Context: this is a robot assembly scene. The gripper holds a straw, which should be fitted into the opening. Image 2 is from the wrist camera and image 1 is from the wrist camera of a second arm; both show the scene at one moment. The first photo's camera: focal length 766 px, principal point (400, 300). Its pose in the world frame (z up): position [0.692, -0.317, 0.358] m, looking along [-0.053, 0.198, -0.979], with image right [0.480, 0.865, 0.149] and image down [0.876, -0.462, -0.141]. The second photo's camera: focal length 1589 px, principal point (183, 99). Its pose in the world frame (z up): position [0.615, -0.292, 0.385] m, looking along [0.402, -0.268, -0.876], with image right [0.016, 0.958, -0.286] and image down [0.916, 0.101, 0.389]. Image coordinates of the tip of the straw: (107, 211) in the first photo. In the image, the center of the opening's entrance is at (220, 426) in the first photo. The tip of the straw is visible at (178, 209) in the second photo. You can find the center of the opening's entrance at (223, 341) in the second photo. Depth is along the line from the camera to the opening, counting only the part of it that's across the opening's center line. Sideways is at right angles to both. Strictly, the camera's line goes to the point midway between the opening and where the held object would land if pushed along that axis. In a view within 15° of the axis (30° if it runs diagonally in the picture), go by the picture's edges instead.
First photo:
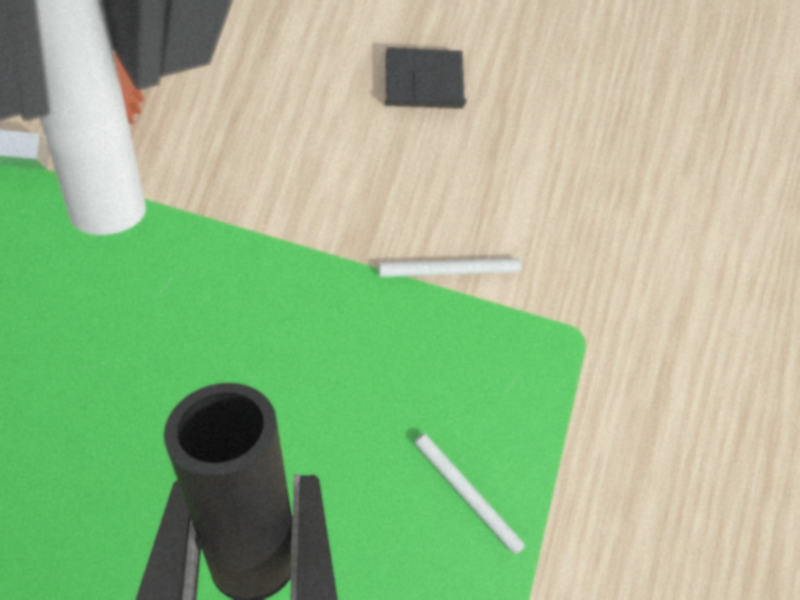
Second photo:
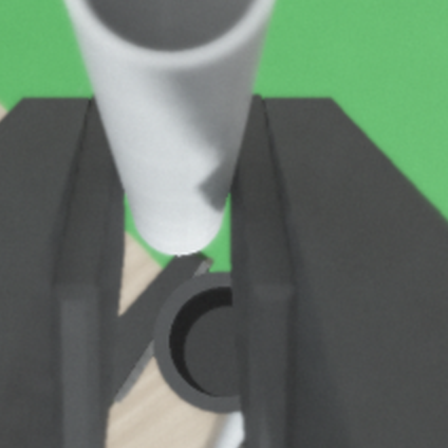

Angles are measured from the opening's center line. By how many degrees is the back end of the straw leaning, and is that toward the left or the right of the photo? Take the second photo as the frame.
3°, toward the right.

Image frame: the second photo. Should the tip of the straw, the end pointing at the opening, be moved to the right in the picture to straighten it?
Yes
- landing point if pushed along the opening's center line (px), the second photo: (192, 244)
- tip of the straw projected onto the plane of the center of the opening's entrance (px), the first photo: (164, 388)

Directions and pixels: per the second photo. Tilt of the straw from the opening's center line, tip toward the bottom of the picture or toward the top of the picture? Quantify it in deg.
up, 1 degree

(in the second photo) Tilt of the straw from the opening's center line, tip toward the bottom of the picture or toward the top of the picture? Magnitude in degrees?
up, 1 degree
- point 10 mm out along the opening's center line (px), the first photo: (206, 369)
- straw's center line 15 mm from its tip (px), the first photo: (69, 59)

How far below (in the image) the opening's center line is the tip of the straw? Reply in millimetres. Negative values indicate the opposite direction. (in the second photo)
-8.6

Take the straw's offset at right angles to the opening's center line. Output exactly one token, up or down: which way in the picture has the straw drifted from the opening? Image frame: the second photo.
up
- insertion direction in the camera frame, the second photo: [0.05, 0.18, 0.98]

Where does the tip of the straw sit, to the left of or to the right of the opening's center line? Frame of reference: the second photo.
left

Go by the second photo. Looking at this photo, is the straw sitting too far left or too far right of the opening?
It's sitting too far left.

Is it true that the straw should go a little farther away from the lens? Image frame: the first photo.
No

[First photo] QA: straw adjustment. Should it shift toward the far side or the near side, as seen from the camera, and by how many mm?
Near side, 7.7 mm
